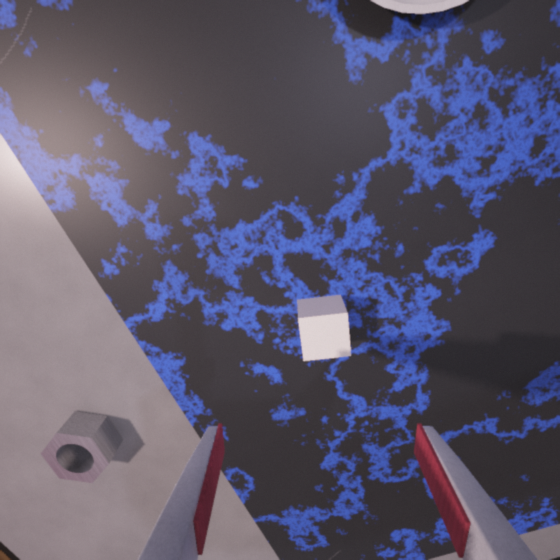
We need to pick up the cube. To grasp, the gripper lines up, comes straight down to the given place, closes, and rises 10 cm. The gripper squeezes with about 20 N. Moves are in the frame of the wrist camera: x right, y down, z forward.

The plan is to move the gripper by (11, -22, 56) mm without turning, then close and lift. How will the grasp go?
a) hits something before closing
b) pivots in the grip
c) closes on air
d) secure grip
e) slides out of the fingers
c
